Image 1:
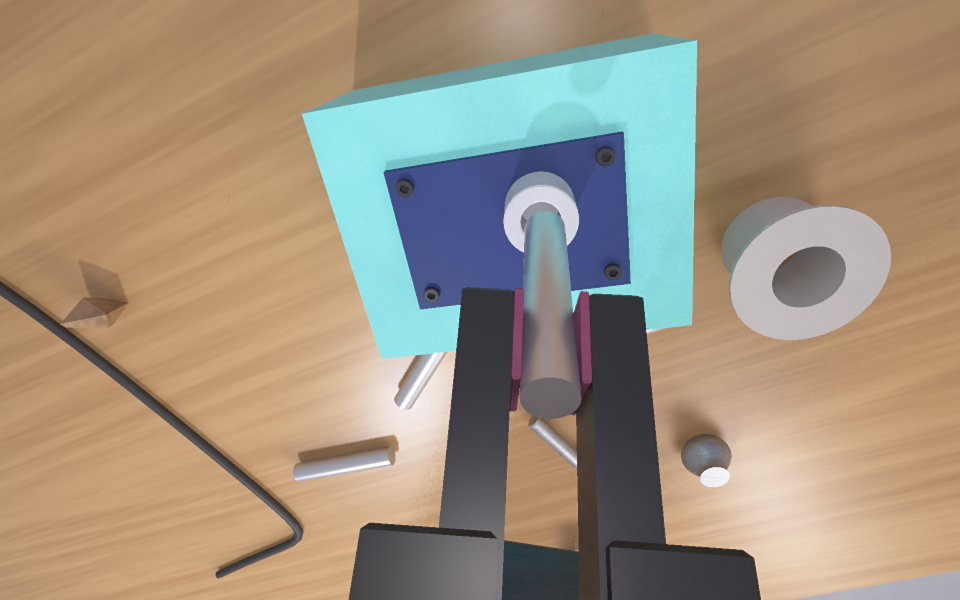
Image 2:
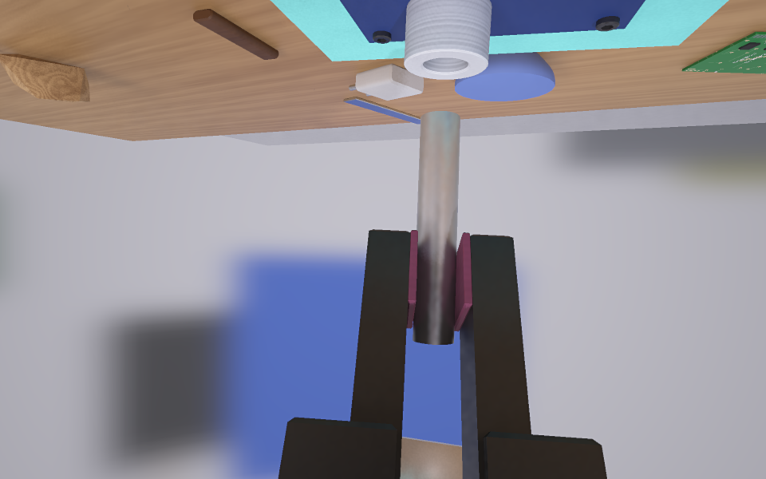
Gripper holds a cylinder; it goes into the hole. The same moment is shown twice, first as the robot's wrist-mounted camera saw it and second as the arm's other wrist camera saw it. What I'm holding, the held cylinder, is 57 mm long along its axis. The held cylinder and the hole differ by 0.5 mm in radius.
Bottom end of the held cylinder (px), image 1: x=544, y=229
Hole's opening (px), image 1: x=541, y=222
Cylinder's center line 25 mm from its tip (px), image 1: x=546, y=286
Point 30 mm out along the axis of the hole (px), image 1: x=545, y=268
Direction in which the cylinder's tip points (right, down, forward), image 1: [0.08, -0.61, 0.79]
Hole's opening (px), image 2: x=445, y=66
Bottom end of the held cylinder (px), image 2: x=440, y=118
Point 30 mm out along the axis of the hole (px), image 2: x=438, y=186
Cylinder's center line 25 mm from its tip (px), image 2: x=437, y=213
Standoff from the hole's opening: 12 mm
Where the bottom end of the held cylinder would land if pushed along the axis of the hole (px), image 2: x=443, y=70
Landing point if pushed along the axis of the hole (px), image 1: x=543, y=213
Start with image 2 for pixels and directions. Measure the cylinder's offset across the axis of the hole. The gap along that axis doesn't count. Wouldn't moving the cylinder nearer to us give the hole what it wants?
Yes
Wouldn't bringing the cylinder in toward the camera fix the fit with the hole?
Yes
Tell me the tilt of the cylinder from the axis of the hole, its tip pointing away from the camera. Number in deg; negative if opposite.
8
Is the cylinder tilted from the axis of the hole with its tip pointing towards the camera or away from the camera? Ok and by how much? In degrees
8° away
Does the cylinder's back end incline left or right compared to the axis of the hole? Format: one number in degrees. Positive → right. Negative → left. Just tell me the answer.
1
